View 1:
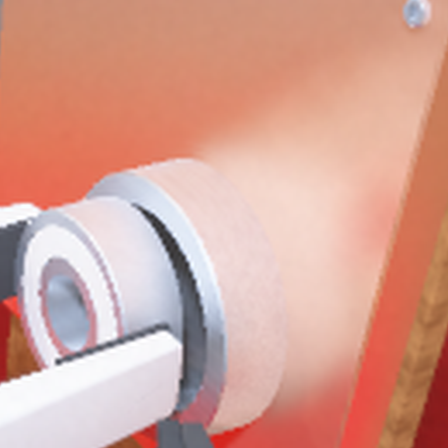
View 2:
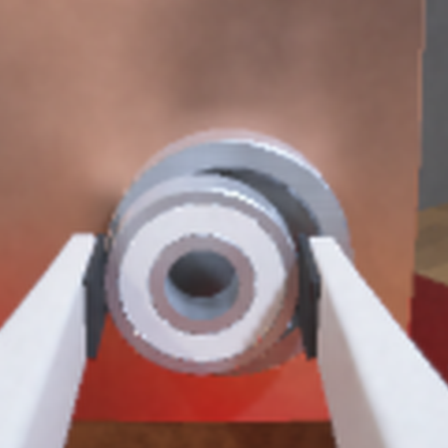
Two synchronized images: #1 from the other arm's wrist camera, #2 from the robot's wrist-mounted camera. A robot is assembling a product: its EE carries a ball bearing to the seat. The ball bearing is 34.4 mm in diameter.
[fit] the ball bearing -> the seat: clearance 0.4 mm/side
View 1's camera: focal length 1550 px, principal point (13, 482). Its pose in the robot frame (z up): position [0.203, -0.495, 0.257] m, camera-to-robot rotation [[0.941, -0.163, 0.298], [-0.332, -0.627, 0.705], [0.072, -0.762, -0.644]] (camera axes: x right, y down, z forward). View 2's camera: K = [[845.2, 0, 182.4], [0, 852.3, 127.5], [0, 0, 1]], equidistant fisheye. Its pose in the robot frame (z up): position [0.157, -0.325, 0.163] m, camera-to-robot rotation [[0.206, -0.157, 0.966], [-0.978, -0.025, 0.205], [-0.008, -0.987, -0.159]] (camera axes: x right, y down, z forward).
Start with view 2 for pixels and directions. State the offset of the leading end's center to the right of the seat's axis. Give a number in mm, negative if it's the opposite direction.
-5.1

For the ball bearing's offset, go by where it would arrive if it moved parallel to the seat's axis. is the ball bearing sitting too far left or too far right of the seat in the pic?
too far left

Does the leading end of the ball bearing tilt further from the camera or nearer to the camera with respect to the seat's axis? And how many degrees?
0.1° nearer

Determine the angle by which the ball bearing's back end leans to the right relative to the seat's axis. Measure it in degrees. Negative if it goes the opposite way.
0.7
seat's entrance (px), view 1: (141, 311)
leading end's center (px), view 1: (123, 297)
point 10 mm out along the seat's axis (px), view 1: (90, 325)
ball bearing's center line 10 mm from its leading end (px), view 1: (73, 310)
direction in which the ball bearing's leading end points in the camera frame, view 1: [0.86, -0.28, 0.43]
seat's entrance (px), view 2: (229, 264)
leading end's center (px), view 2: (201, 265)
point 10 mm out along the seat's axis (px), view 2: (230, 282)
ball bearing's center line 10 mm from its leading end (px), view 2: (202, 283)
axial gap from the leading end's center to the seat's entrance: 0.3 mm
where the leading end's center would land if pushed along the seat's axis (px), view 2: (201, 264)
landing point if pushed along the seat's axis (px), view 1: (124, 296)
